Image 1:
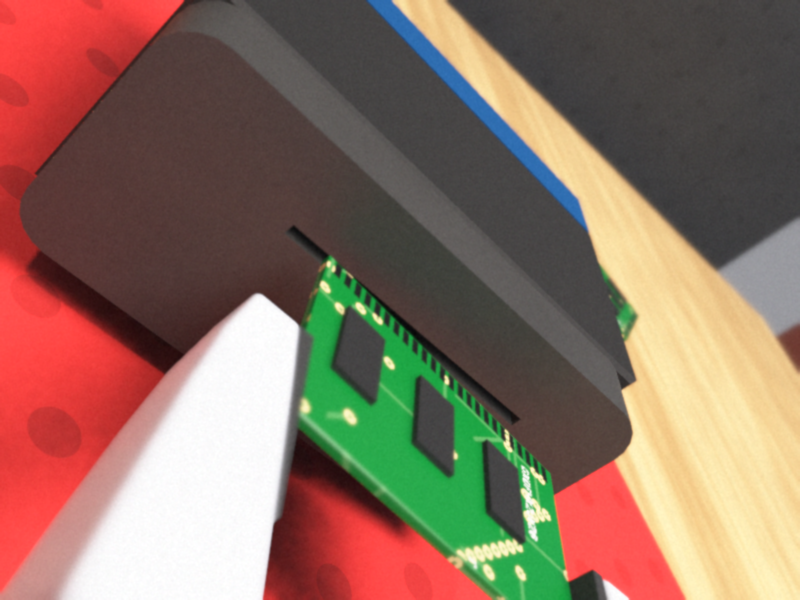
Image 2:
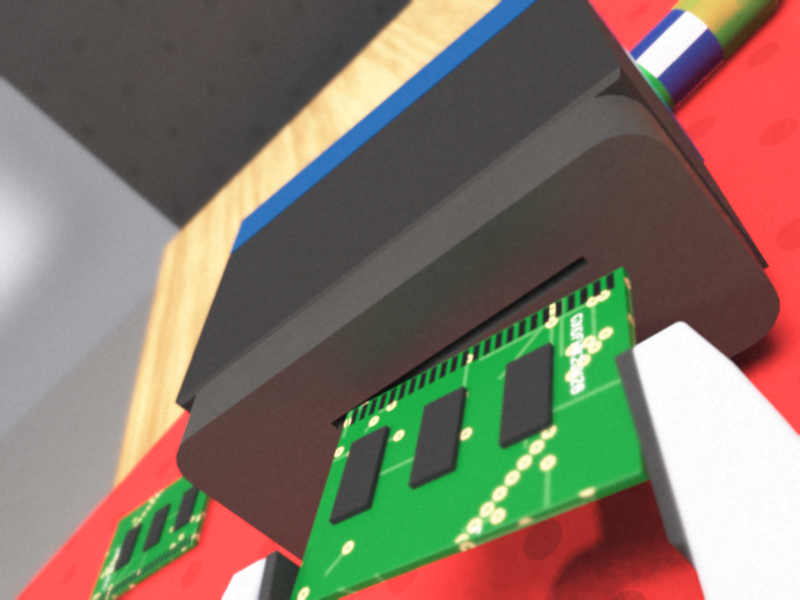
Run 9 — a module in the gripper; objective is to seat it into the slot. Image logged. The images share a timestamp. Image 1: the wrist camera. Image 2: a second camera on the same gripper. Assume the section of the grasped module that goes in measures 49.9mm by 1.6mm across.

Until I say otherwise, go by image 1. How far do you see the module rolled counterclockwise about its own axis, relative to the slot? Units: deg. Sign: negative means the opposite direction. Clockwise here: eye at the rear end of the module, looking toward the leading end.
-1
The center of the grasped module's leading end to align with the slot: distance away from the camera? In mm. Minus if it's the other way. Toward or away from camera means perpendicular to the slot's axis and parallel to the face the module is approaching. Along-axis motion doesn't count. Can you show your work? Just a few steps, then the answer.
Image 1: leading end at [442, 373], slot at [411, 333]
Image 2: leading end at [475, 349], slot at [450, 349]
Let g be the gap along the axis, d the offset away from image 1's camera, and s the offset to the right in image 1
s ≈ 4.7 mm
In image 1 it looks 5.9 mm out along the axis: 0.6 g + 0.8 d - 0.02 s = 5.9
In image 2 it looks 3.6 mm across the axis (right is positive): 1.0 d + 0.09 s = 3.6
Solving: g = 5.8 mm, d = 3.2 mm
Answer: -3.2
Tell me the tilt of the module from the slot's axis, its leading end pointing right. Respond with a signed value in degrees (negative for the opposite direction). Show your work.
Leading end at [442, 373]
30 mm back along its center line: [440, 508]
If it were straight, that would be at [447, 533]
The difference has a component of 6.7 px left
At about 8.43 px/mm, that's 6.7 / 8.43 = 0.8 mm
Its rear end leans asin(0.8 / 30) = 2° that way, so its leading end points right
Answer: 2
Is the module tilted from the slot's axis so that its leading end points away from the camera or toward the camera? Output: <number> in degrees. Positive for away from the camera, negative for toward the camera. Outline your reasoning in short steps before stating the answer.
If it were straight, the module would be seen about 40° from end-on
It's seen about 32° from end-on
Its rear end leans 40 - 32 = 8° toward the camera, so its leading end points away from the camera
Answer: 8
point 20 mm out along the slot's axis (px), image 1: [409, 423]
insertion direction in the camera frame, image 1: [0.03, -0.57, 0.82]
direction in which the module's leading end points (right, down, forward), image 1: [0.05, -0.45, 0.89]
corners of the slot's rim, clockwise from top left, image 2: [331, 422], [581, 256], [589, 265], [339, 429]
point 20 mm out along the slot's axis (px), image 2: [454, 440]
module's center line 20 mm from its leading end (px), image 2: [461, 448]
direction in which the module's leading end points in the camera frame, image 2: [0.16, -0.58, 0.80]
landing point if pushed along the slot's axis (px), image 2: [473, 326]
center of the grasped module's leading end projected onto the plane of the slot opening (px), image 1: [442, 349]
